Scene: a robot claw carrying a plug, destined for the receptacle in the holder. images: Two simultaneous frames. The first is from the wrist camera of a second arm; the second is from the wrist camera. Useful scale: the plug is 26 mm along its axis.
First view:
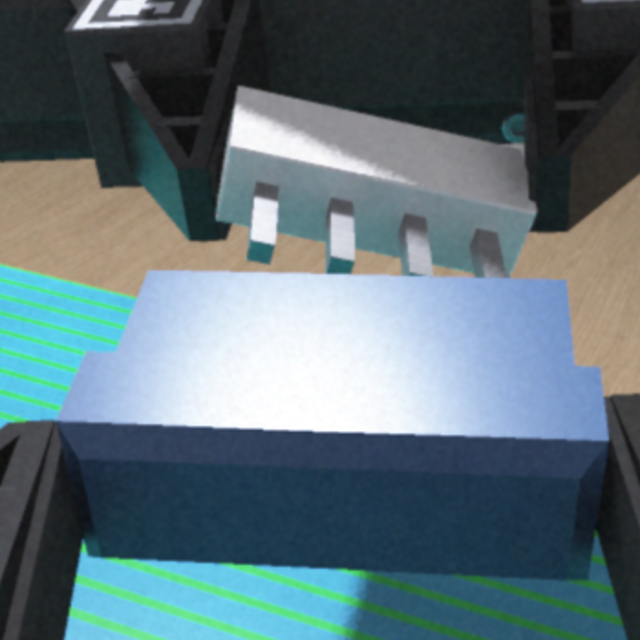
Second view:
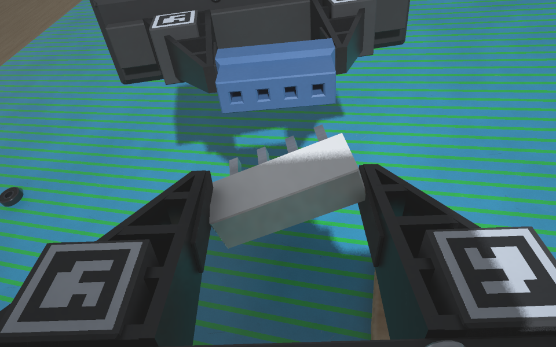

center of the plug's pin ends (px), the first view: (379, 276)
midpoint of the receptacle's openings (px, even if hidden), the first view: (355, 324)
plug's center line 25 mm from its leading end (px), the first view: (372, 154)
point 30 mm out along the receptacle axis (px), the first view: (379, 159)
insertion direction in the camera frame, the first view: [-0.10, 0.64, -0.76]
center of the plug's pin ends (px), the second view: (276, 146)
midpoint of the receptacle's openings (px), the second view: (276, 94)
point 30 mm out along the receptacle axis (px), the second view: (277, 155)
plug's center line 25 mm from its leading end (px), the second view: (289, 210)
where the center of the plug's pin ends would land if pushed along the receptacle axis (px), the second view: (276, 112)
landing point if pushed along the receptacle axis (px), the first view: (366, 382)
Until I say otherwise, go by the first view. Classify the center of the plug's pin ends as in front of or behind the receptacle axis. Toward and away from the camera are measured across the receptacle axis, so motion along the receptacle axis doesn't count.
behind
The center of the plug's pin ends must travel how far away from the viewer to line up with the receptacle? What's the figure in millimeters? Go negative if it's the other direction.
-6.0
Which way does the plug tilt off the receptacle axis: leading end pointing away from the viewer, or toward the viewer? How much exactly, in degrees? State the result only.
away, 1°
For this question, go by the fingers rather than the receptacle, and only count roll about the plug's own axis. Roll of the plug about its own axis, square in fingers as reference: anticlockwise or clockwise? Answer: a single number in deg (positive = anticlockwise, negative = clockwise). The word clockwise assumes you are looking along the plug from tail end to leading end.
19
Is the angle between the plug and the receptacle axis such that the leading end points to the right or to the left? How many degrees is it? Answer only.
right, 6°
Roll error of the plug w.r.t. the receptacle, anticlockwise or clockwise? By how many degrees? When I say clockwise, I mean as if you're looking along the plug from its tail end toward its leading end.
anticlockwise, 16°
